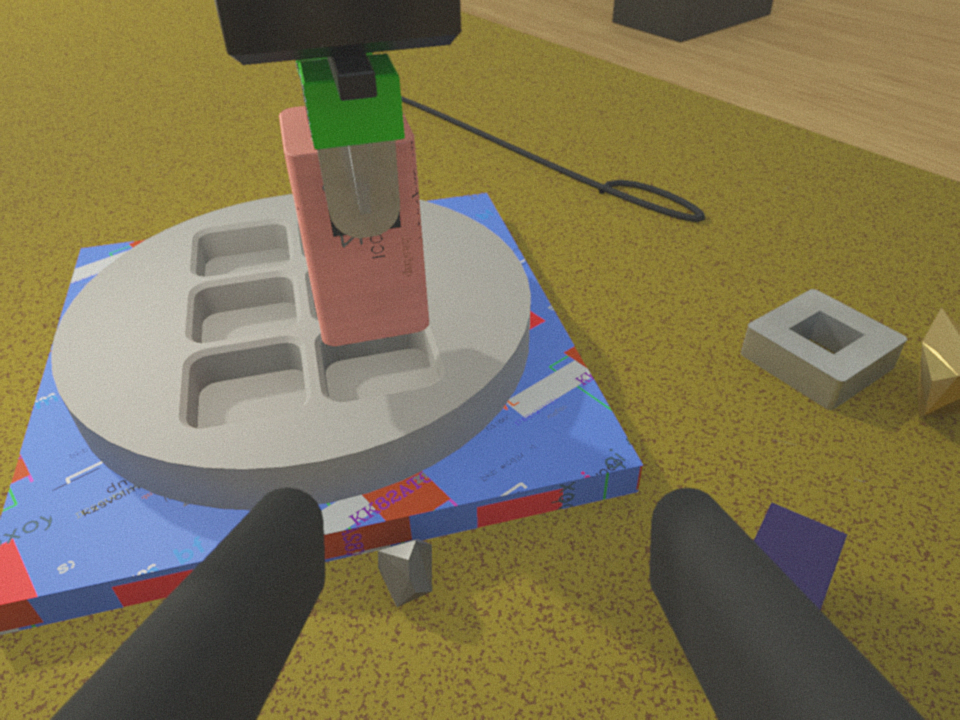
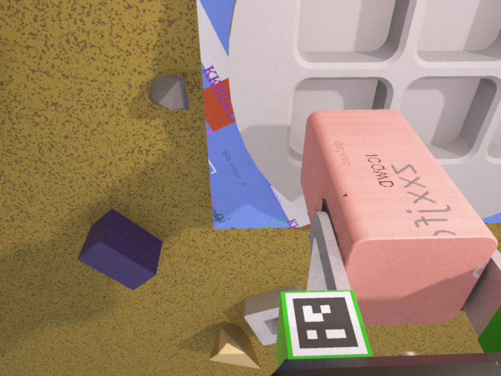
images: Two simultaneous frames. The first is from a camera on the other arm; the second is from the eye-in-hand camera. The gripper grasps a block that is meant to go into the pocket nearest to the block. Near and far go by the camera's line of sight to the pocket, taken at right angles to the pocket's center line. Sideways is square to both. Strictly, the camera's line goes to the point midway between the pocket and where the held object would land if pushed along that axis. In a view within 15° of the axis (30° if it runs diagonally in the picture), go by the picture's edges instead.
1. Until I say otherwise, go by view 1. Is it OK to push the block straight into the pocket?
Yes. It's lined up and straight, so slide it straight in.
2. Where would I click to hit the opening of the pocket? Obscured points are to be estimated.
[377, 355]
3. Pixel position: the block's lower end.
[371, 309]
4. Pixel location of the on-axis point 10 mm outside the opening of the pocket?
[374, 334]
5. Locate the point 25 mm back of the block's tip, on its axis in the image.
[362, 248]
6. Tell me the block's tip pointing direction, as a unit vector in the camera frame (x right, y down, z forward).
[0.02, 0.76, 0.65]
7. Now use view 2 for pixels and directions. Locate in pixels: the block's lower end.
[348, 150]
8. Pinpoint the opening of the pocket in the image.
[336, 125]
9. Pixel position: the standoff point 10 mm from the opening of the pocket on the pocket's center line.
[341, 136]
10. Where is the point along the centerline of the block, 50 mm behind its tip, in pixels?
[387, 237]
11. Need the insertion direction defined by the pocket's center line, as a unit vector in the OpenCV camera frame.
[-0.04, -0.61, 0.79]
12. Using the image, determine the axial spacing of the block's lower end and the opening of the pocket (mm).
22 mm
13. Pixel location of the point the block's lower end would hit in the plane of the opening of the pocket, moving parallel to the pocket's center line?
[336, 125]
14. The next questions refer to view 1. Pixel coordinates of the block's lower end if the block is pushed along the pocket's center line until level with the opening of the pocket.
[377, 355]
